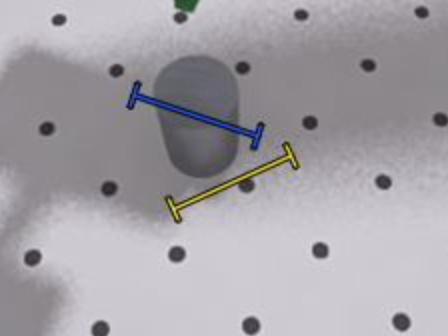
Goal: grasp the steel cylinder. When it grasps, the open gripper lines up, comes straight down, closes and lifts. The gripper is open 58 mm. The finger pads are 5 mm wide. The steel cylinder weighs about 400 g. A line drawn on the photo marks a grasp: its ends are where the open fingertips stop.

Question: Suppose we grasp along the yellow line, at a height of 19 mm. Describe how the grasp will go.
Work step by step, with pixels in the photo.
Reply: Open fingertips: (173, 209) and (290, 155)
Way in: clear.
Between the pads: nothing. They close 11 mm to the side of it.
Answer: The fingers miss it, and close on air.
